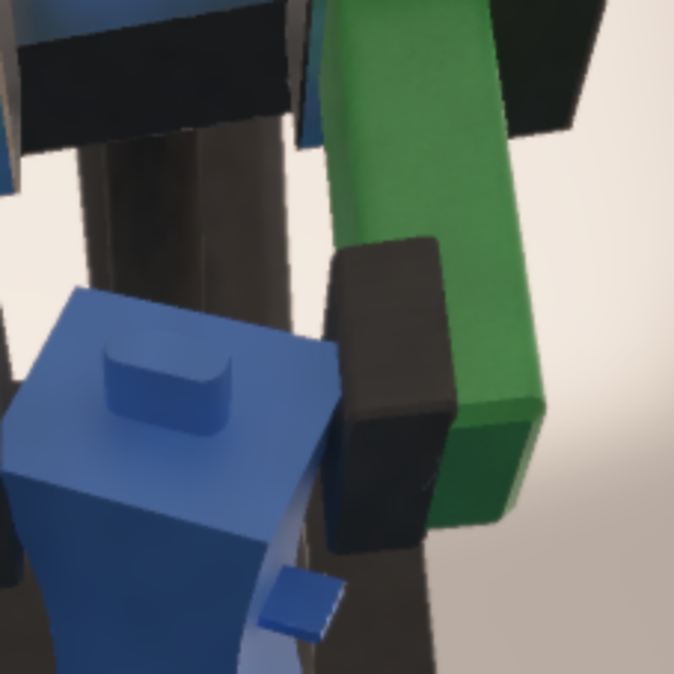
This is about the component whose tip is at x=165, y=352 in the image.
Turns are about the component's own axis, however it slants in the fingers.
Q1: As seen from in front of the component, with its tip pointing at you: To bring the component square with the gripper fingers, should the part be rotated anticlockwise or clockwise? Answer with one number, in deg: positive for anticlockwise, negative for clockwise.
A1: 25
